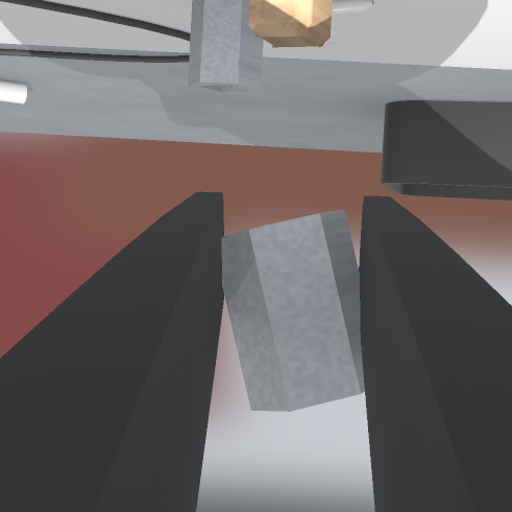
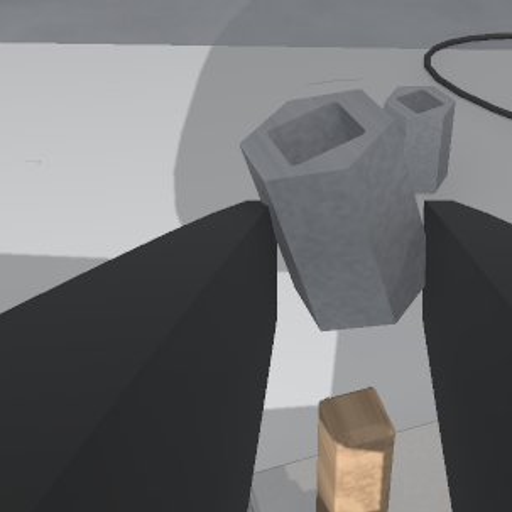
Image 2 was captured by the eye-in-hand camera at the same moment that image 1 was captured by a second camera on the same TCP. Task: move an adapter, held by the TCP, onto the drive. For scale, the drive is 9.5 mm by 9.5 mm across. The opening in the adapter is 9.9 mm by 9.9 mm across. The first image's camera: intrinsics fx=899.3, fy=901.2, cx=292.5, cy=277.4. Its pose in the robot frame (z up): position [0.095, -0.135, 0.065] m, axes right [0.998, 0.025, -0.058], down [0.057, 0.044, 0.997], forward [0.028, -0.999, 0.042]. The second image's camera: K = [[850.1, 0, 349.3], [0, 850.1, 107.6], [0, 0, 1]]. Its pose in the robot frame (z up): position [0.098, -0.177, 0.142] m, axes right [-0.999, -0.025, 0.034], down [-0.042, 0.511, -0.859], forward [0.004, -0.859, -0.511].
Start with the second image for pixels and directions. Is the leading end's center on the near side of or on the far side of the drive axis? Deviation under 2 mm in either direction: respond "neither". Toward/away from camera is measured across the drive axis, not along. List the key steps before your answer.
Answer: The second image: leading end at [364, 281], drive at [356, 410]
The first image: leading end at [278, 224], drive at [289, 41]
Let g be the gap along the axis, d the offset away from the second image's camera, and s the offset to the right in the second image
s ≈ 0.0 mm
In the second image it looks 16.6 mm out along the axis: 0.64 g + 0.77 d = 16.6
In the first image it looks 25.5 mm out along the axis: 0.98 g + 0.21 d - 0.01 s = 25.5
Solving: g = 26.0 mm, d = -0.1 mm
Answer: neither

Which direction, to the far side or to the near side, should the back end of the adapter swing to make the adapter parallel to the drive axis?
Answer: far side

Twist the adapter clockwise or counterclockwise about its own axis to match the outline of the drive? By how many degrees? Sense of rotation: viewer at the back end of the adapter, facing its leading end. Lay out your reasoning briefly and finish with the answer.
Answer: Across its leading end, its midline runs from [308, 310] to [418, 254]
Matched to the drive, that would run from [306, 308] to [420, 256]
So it's rolled about 4° counterclockwise
Answer: clockwise, 4°

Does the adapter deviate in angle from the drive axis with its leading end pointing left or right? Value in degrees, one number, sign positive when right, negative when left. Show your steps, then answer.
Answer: Leading end at [364, 281]
20 mm back along its center line: [326, 166]
If it were straight, that would be at [371, 160]
The difference has a component of 44.6 px left
At about 8.01 px/mm, that's 44.6 / 8.01 = 5.6 mm
Its back end leans asin(5.6 / 20) = 16° that way, so its leading end points right
Answer: 16

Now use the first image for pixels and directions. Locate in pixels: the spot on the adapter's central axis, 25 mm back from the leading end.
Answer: [317, 392]

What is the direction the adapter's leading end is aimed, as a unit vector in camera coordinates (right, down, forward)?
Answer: [-0.22, -0.97, -0.03]

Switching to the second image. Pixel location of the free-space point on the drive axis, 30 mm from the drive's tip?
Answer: [365, 259]

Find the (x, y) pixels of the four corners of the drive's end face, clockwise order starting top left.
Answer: [324, 397], [371, 384], [390, 424], [341, 438]

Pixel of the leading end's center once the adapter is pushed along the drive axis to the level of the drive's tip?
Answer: [356, 410]

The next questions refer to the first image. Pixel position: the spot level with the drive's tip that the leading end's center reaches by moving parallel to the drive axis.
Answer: [289, 41]
